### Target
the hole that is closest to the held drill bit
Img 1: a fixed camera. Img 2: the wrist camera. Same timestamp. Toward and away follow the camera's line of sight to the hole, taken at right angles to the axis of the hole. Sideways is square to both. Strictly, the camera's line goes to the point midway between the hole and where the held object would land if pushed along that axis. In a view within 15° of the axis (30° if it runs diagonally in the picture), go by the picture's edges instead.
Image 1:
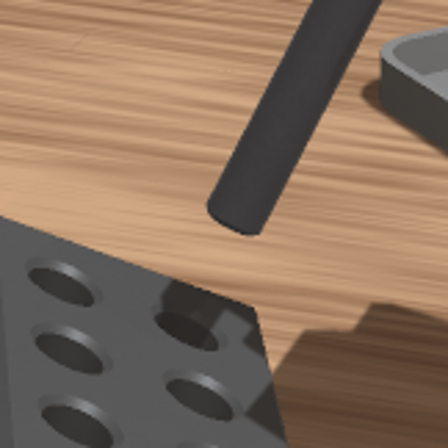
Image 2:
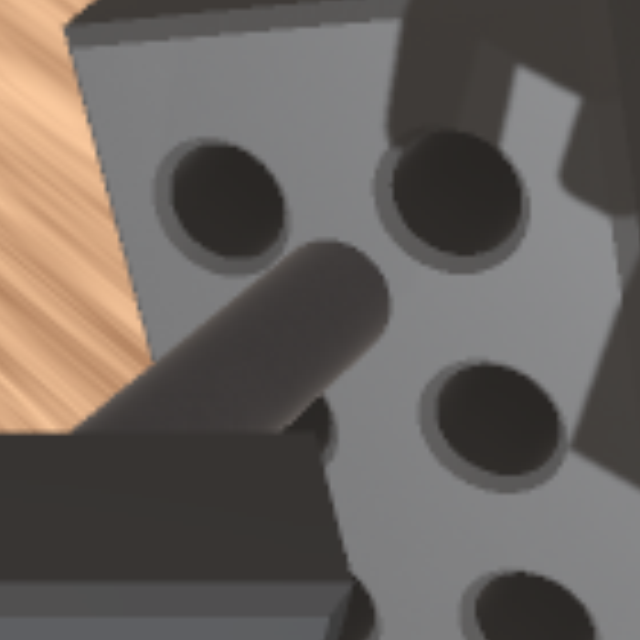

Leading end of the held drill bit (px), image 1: (230, 224)
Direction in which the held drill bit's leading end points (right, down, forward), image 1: [-0.45, 0.88, 0.13]
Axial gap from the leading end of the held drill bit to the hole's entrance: 17 mm
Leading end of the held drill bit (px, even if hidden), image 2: (335, 295)
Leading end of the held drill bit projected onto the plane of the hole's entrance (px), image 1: (183, 320)
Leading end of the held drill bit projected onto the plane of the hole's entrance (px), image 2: (436, 186)
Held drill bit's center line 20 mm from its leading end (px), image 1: (292, 106)
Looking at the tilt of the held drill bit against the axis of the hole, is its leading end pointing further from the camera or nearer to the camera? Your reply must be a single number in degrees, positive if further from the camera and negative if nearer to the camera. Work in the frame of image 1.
-9
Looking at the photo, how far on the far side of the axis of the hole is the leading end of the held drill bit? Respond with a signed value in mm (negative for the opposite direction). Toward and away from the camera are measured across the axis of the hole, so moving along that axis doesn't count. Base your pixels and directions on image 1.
1
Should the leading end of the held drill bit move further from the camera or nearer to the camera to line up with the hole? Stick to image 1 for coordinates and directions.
Nearer
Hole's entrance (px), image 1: (189, 326)
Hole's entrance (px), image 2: (450, 200)
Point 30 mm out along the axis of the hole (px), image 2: (269, 399)
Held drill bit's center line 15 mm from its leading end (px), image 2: (247, 372)
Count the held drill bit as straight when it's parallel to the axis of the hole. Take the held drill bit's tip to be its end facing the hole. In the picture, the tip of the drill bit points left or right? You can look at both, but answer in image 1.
left
